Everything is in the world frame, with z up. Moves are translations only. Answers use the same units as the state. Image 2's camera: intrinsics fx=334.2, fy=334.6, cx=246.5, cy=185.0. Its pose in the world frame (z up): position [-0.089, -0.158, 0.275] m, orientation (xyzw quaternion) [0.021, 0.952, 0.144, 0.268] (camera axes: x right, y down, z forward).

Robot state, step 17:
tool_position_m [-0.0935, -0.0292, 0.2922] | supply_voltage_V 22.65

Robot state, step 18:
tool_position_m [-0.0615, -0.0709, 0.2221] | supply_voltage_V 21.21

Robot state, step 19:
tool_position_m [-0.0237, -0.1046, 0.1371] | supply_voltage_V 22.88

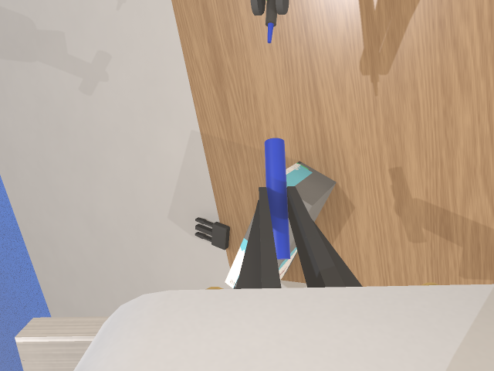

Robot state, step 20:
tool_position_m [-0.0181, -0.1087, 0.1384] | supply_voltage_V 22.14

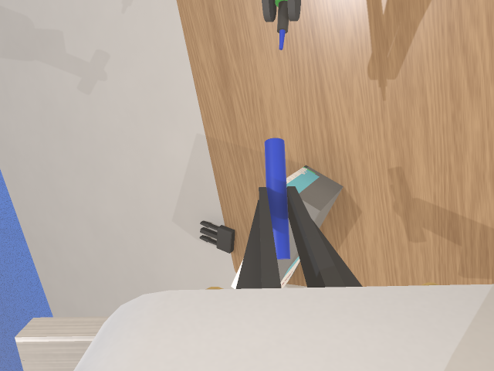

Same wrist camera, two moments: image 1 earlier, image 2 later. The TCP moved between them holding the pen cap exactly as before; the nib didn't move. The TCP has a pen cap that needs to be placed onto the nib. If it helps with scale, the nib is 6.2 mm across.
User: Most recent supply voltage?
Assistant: 22.14 V

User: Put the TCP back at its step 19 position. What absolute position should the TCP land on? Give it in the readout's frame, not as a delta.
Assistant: [-0.0237, -0.1046, 0.1371]
